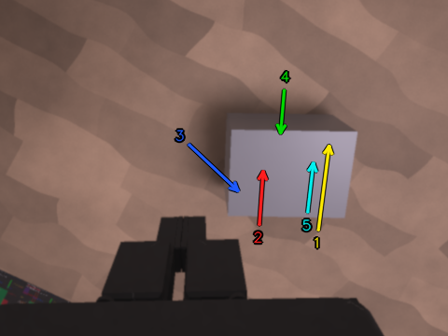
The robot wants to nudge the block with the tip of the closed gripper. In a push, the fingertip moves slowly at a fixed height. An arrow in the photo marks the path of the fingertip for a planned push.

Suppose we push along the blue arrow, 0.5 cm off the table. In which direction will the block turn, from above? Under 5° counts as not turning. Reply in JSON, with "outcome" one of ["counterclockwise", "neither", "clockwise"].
{"outcome": "counterclockwise"}
